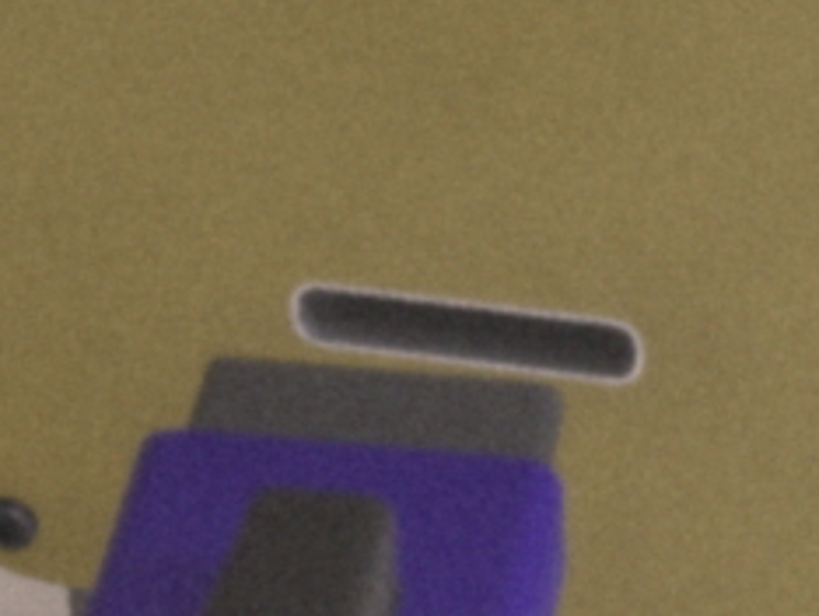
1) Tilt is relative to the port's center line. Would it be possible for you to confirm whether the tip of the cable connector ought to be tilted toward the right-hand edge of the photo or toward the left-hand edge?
It ought to be tilted toward the right-hand edge.

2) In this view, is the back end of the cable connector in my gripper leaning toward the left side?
No

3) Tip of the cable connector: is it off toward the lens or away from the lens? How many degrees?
Away from the lens, 3°

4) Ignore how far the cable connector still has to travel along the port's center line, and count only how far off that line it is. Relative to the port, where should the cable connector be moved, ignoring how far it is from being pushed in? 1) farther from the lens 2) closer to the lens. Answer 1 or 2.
1

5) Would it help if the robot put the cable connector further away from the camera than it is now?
Yes

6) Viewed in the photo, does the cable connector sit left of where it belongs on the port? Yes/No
Yes
